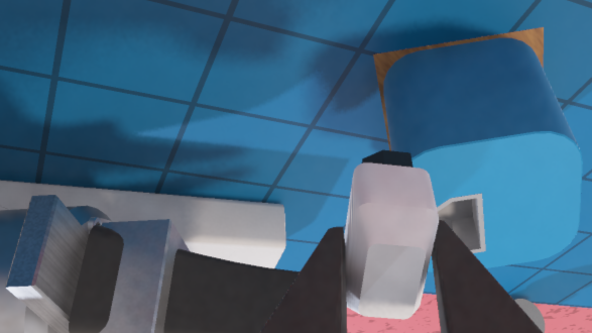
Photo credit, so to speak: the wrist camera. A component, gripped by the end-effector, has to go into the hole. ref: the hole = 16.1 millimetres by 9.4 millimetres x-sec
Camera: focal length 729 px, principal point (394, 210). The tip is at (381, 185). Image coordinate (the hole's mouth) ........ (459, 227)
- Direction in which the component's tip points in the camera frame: [-0.07, -0.54, 0.84]
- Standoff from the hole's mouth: 10.7 mm
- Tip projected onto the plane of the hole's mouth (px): (377, 152)
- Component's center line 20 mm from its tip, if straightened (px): (389, 256)
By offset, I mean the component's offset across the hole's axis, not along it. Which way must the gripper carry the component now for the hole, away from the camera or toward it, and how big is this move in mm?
Away from the camera, 25.1 mm.
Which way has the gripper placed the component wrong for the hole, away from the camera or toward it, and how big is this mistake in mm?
Toward the camera, 25.1 mm.
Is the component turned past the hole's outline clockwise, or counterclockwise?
clockwise
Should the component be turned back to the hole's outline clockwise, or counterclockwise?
counterclockwise
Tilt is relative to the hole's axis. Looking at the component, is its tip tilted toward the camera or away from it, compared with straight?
away
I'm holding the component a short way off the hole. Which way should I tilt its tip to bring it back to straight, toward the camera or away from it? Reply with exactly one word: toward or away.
toward
